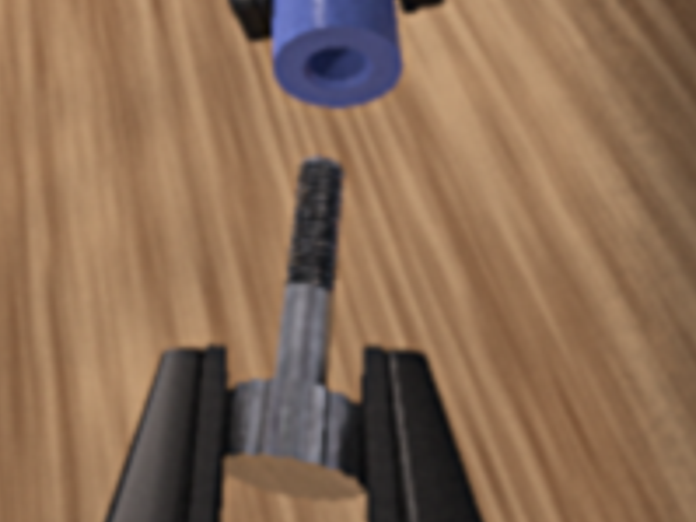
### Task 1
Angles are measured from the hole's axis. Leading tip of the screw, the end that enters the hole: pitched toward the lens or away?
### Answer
Toward the lens

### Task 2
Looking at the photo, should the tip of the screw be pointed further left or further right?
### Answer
It should be pointed further left.

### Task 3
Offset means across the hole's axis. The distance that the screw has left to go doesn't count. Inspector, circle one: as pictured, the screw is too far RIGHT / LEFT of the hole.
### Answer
Left

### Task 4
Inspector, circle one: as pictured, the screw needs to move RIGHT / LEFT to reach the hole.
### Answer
Right
